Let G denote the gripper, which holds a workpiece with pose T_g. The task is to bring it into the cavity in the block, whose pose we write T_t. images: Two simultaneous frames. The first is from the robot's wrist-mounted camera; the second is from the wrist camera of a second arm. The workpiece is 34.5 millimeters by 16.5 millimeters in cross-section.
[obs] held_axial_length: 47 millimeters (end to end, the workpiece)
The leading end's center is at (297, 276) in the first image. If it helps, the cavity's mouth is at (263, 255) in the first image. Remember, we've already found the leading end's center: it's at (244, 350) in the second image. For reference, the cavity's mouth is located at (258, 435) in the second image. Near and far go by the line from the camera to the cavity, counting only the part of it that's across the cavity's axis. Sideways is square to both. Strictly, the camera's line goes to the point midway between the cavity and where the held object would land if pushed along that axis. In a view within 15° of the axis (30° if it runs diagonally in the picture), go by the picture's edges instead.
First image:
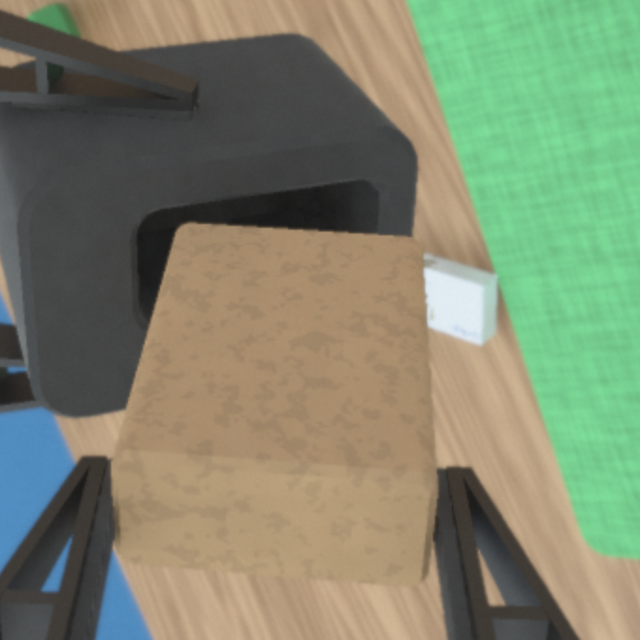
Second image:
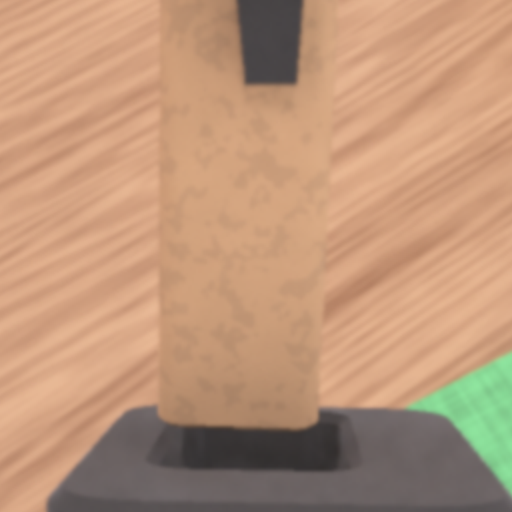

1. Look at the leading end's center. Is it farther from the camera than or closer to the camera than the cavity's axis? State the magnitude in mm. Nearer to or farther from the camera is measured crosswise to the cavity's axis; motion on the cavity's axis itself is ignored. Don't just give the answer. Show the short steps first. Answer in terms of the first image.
The first image: leading end at (297, 276), cavity at (263, 255)
The second image: leading end at (244, 350), cavity at (258, 435)
Let g be the gap along the axis, d the offset away from the first image's camera, and s the offset to the right in the first image
s ≈ 2.6 mm
In the first image it looks 5.0 mm out along the axis: 0.6 g + 0.8 d - 0.01 s = 5.0
In the second image it looks 9.4 mm out along the axis: 0.99 g + 0.07 d + 0.15 s = 9.4
Solving: g = 9.1 mm, d = -0.6 mm
So: 0.6 mm closer
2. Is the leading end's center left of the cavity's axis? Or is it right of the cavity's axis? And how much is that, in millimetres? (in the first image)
2.6 mm right
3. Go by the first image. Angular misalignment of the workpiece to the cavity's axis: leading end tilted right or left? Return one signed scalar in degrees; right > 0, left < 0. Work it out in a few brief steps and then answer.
Leading end at (297, 276)
30 mm back along its center line: (282, 418)
If it were straight, that would be at (381, 409)
The difference has a component of 89.4 px left
At about 8.38 px/mm, that's 89.4 / 8.38 = 10.7 mm
Its tail end leans asin(10.7 / 30) = 21° that way, so its leading end points right
So: 21
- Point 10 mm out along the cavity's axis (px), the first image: (285, 292)
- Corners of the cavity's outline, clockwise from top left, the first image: (137, 216), (384, 180), (376, 290), (141, 332)
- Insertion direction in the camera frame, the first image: [-0.31, -0.42, 0.85]
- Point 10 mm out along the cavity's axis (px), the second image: (260, 345)
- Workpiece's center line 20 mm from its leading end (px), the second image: (249, 188)
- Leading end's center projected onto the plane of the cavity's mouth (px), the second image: (242, 432)
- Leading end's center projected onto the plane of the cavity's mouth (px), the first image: (276, 243)
